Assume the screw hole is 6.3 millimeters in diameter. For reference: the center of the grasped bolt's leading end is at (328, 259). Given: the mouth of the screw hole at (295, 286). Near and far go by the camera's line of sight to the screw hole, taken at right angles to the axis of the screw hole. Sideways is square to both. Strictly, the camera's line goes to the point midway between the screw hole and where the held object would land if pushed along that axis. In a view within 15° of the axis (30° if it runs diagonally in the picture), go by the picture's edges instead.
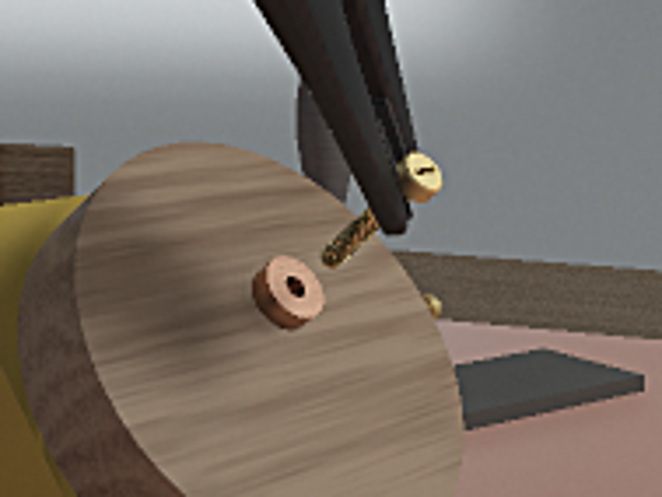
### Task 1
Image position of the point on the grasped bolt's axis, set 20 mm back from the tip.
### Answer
(375, 216)
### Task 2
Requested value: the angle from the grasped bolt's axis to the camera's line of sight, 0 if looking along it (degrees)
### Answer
51
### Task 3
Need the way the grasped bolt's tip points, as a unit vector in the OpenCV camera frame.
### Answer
[-0.59, 0.52, 0.61]
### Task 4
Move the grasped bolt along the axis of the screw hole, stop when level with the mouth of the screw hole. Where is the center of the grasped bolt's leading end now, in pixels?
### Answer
(295, 286)
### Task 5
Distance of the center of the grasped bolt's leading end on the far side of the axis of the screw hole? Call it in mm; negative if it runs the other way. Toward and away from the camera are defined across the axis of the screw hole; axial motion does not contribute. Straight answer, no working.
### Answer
0
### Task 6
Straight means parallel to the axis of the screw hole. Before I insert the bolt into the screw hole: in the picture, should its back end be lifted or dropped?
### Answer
Dropped
